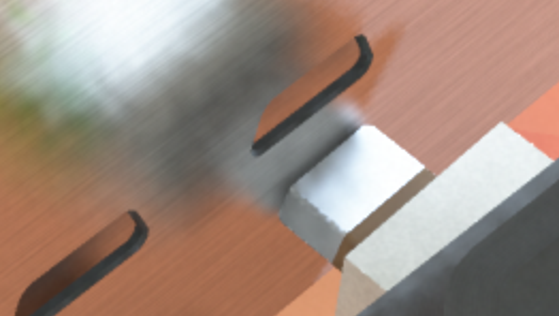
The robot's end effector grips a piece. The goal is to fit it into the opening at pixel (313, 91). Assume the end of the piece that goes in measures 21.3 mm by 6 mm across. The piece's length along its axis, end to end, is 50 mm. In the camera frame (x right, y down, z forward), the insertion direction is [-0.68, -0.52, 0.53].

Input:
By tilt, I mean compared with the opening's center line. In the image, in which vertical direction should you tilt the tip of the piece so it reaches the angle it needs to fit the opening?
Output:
Down
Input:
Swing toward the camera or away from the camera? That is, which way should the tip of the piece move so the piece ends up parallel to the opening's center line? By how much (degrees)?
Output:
5° away
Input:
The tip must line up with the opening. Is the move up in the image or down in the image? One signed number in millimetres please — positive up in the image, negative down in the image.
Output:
+7.8
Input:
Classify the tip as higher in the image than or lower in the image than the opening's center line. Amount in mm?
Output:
7.8 mm lower
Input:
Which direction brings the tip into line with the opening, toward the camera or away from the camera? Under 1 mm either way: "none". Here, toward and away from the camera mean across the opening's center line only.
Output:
toward
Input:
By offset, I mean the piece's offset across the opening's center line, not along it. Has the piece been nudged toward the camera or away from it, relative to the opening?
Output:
Away from it
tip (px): [326, 166]
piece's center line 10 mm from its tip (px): [377, 207]
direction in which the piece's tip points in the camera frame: [-0.68, -0.59, 0.44]
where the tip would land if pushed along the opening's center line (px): [324, 164]
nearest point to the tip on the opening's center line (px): [316, 93]
